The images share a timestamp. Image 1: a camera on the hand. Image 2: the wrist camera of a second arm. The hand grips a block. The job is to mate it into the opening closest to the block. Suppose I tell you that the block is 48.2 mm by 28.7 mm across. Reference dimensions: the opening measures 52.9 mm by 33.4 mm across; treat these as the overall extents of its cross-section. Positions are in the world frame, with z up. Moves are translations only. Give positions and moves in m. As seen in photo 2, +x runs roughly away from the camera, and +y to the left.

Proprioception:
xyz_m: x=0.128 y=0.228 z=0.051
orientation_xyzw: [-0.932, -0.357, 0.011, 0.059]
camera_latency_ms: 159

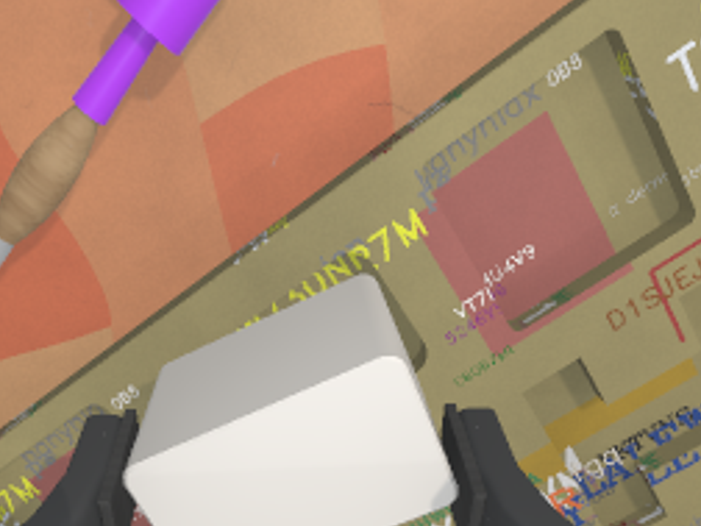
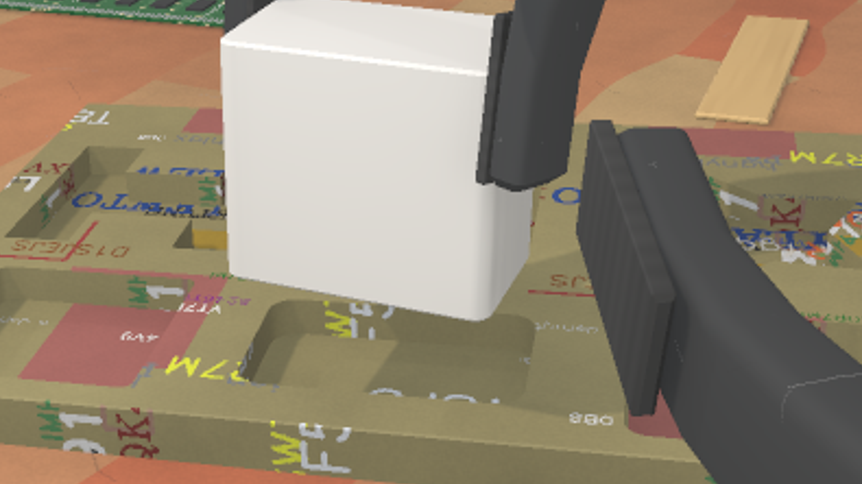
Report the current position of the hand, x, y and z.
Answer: x=0.128 y=0.228 z=0.051
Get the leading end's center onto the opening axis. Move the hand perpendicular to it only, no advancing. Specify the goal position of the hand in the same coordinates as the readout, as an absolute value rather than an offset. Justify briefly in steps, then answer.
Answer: Now at x=0.128 y=0.228 z=0.051
Move by x=0.006 y=-0.002 z=0.000
x: 0.128 + 0.006 = 0.134
y: 0.228 - 0.002 = 0.226
z: 0.051 + 0.000 = 0.051
So: x=0.134 y=0.226 z=0.051
